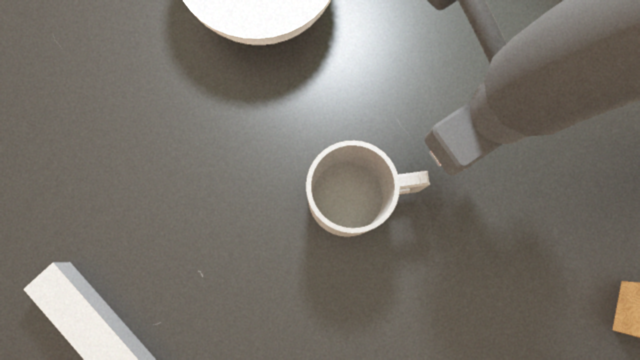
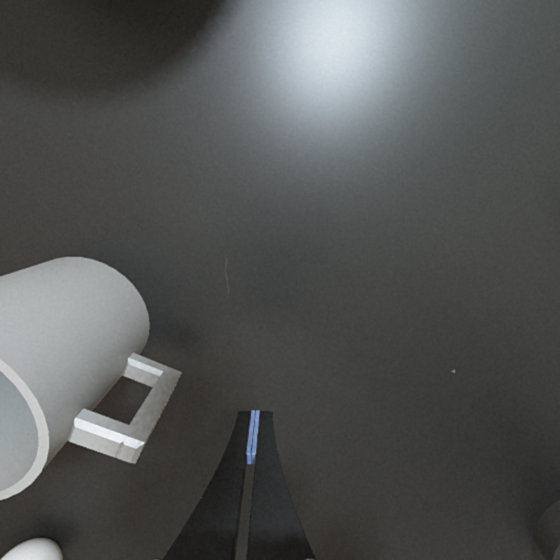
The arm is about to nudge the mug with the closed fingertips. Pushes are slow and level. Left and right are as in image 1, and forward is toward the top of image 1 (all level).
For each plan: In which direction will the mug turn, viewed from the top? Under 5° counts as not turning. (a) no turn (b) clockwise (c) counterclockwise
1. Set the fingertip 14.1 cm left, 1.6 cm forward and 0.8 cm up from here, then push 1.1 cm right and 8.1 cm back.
c
